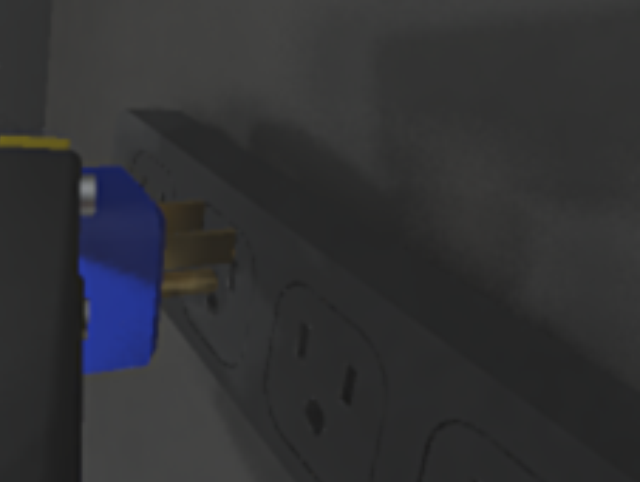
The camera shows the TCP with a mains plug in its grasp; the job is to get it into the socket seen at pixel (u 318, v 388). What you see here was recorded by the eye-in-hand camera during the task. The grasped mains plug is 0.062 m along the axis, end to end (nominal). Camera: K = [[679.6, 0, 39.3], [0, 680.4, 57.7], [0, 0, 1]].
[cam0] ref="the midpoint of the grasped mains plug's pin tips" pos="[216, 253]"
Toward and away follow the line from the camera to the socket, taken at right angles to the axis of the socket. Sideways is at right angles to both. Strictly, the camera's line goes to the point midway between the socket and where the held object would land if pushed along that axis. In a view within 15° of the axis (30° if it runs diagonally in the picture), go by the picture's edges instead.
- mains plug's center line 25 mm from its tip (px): [95, 264]
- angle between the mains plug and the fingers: 73 degrees
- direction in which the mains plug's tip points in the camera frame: [0.97, -0.03, 0.23]
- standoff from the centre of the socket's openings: 14.1 mm
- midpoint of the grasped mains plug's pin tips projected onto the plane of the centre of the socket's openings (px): [277, 250]

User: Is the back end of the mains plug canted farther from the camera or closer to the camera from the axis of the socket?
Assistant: farther

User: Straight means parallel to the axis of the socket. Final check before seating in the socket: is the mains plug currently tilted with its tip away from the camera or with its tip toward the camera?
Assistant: It is tilted with its tip 3° toward the camera.

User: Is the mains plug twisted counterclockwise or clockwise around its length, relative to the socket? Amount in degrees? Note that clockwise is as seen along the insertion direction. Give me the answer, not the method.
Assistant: clockwise, 2 degrees

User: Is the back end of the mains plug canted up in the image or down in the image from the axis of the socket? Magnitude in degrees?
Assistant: down, 2 degrees

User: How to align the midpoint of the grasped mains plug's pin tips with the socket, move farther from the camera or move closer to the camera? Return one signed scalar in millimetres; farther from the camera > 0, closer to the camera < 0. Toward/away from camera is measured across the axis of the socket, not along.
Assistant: -4.2

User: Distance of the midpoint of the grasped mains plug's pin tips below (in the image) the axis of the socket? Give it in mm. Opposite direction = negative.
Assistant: -25.3
